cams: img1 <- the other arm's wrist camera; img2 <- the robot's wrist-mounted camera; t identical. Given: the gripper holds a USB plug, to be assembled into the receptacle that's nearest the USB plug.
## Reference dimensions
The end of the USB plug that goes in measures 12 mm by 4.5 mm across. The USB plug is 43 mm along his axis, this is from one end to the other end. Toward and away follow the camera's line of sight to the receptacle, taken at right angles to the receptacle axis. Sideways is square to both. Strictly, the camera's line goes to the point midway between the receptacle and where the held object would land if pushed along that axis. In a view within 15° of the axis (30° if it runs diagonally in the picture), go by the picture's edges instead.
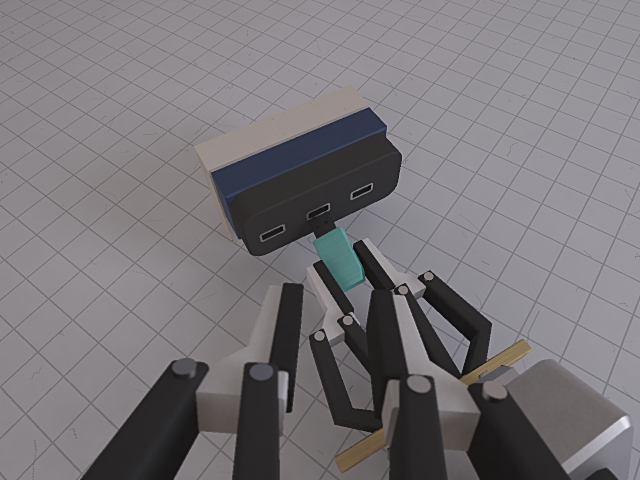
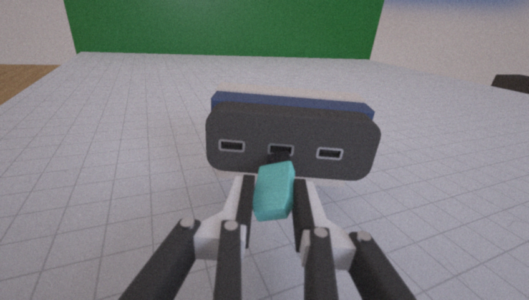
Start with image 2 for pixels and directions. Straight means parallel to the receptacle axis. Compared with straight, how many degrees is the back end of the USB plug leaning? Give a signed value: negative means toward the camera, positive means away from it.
+8°

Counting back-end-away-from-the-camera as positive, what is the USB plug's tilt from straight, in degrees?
8 degrees

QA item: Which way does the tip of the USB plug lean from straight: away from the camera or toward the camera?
The tip leans 8° toward the camera.

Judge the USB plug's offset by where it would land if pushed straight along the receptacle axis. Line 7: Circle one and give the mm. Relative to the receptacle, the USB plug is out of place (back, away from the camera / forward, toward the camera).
Back, away from the camera, 2.7 mm

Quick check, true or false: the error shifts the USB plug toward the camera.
False

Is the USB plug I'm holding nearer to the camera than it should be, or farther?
It's farther than it should be.

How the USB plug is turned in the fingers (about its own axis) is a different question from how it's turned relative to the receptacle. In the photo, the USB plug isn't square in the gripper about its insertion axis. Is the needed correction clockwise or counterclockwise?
Clockwise

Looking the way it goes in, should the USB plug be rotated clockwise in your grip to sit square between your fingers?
Yes

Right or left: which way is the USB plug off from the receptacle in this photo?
It's off to the left.

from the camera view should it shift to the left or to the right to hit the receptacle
to the right

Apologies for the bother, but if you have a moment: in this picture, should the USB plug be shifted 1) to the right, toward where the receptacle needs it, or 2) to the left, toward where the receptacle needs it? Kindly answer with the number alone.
1

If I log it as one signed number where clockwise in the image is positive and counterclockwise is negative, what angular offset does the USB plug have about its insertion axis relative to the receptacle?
-23°

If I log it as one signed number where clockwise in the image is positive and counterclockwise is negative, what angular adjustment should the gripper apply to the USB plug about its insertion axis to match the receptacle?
23°

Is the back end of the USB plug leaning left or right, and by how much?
Left, 7°

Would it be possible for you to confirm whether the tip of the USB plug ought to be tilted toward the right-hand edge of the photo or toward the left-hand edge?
It ought to be tilted toward the left-hand edge.

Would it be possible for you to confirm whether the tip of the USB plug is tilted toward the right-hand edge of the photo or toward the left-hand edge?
It is tilted toward the right-hand edge.
